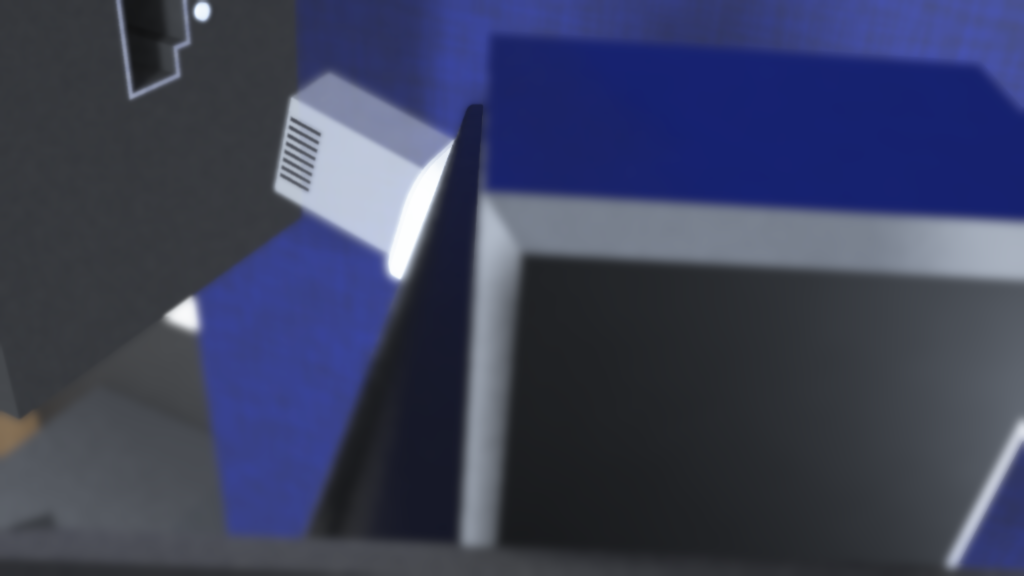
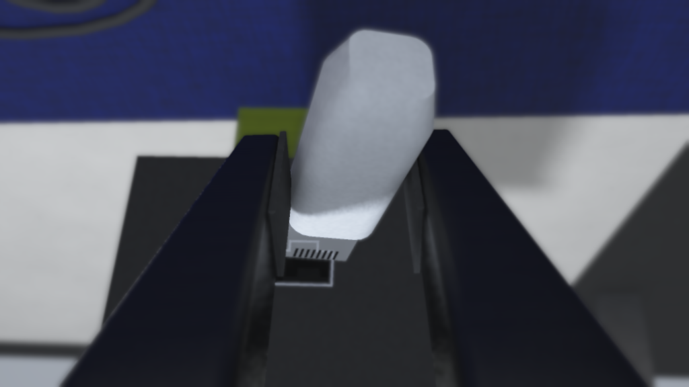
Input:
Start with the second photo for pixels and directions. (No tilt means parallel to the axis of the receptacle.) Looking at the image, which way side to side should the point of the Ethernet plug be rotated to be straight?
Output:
Right

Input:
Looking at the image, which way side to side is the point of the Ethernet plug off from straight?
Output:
Left

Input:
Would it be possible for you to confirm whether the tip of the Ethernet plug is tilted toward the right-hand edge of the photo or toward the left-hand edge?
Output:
It is tilted toward the left-hand edge.

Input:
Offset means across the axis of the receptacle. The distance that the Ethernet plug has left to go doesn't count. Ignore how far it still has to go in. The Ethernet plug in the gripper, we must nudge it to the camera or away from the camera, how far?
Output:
Away from the camera, 5 mm.

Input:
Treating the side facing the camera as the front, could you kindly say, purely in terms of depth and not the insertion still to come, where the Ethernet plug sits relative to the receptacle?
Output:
In front of it

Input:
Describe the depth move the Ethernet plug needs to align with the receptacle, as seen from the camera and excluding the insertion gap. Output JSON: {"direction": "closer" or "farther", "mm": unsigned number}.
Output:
{"direction": "farther", "mm": 5}

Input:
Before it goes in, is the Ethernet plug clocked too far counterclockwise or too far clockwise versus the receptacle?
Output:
counterclockwise

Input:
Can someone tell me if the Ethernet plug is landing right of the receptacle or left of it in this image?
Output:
It's landing right of it.

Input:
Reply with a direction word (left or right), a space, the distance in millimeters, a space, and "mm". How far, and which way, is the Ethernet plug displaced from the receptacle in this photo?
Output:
right 3 mm

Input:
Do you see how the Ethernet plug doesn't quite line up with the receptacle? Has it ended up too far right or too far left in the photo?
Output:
It's ended up too far right.
